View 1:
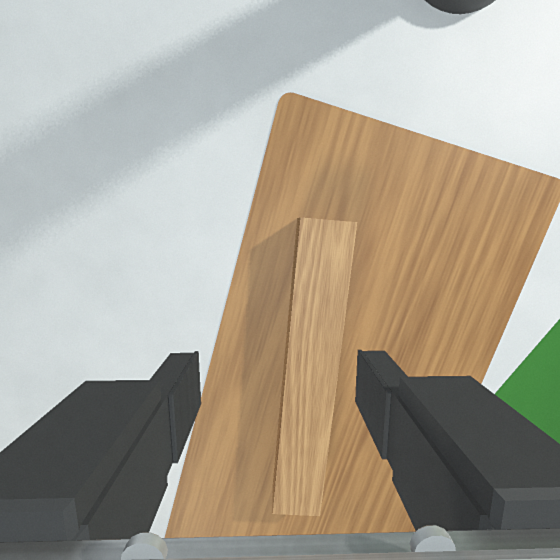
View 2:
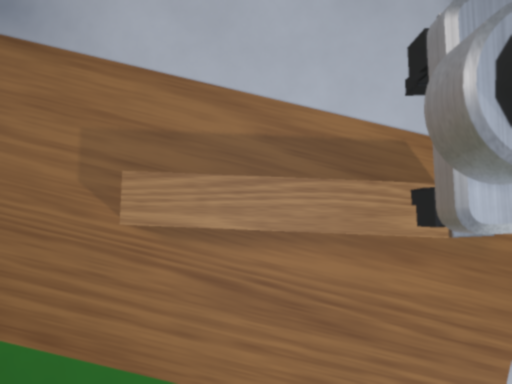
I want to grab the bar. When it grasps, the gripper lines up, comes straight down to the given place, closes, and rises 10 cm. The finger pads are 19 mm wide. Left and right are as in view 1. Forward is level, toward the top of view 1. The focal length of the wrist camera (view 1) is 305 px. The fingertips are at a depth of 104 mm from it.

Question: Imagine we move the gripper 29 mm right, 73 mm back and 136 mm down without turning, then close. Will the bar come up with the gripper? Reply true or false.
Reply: true

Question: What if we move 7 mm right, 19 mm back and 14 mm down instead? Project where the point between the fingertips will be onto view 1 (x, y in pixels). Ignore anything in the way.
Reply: (295, 402)

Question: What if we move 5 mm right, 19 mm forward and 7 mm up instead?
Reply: (296, 330)
